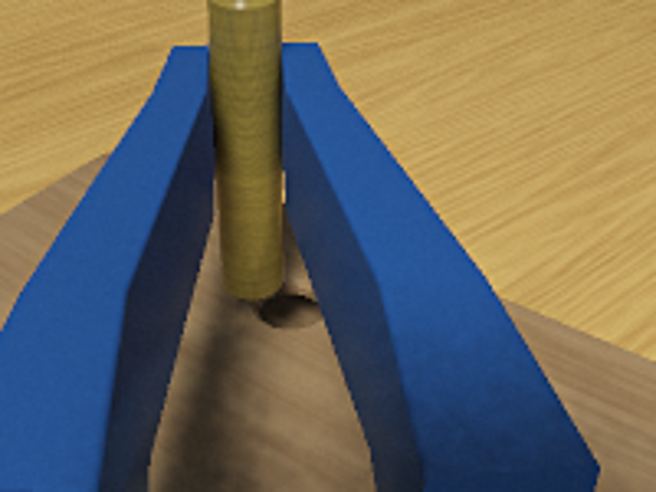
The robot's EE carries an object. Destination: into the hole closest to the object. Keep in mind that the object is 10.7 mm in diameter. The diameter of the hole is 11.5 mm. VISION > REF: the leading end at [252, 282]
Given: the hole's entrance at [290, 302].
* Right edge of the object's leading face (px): [278, 281]
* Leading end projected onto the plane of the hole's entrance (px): [253, 301]

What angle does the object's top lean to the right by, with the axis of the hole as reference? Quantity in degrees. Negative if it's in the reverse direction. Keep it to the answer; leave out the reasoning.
0
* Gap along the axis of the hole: 0.0044 m
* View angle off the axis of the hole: 49°

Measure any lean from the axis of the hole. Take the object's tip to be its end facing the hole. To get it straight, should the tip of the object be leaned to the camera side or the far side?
Lean it 2° to the camera side.

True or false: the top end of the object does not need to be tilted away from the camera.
False
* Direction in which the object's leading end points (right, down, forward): [-0.01, 0.85, 0.53]
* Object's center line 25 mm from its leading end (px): [248, 165]

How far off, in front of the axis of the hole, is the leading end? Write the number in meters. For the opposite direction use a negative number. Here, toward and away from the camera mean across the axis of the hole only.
-0.0007

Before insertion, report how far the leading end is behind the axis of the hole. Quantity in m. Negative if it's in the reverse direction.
0.0007
